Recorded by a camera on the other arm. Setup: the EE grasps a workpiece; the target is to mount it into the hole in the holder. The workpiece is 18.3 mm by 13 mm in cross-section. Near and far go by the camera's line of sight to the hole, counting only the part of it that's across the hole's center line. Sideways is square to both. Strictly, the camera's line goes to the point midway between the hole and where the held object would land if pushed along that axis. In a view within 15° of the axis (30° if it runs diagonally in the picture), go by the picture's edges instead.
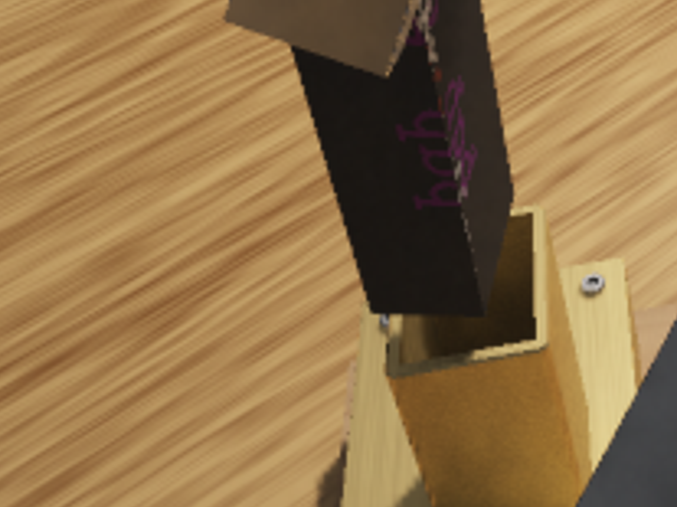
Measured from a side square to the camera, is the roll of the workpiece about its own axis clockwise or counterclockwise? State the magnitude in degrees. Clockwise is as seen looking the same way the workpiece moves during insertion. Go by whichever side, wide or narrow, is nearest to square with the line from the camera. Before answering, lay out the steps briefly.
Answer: Across its leading end, its midline runs from (391, 252) to (500, 254)
Square to the camera, that would run from (390, 269) to (500, 238)
So it's rolled about 22° clockwise
=> Clockwise, 22°
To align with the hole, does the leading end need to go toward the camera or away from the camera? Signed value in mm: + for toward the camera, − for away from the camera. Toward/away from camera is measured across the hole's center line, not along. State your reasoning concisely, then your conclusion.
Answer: Leading end at (446, 253), hole at (469, 284)
Gap along the axis ≈ 13.1 mm
Pushed straight in, it lands at (466, 322)
Its miss has a component of 35.5 px toward the camera
Scale that way ≈ 5.84 px/mm
Offset = 35.5 / 5.84 = 6.1 mm
=> -6.1
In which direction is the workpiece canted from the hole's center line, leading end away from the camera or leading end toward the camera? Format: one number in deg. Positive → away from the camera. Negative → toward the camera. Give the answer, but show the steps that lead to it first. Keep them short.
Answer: Leading end at (446, 253)
30 mm back along its center line: (406, 79)
If it were straight, that would be at (393, 68)
The difference has a component of 14.1 px toward the camera
At about 5.79 px/mm, that's 14.1 / 5.79 = 2.4 mm
Its upper end leans asin(2.4 / 30) = 5° that way, so its leading end points away from the camera
=> 5
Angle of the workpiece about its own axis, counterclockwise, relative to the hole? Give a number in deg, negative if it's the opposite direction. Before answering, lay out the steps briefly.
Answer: Across its leading end, its midline runs from (391, 252) to (500, 254)
Matched to the hole, that would run from (390, 261) to (501, 246)
So it's rolled about 12° clockwise
=> -12
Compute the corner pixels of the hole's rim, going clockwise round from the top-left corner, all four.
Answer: (407, 232), (532, 212), (536, 340), (398, 364)
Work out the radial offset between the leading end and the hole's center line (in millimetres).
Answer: 6.3 mm
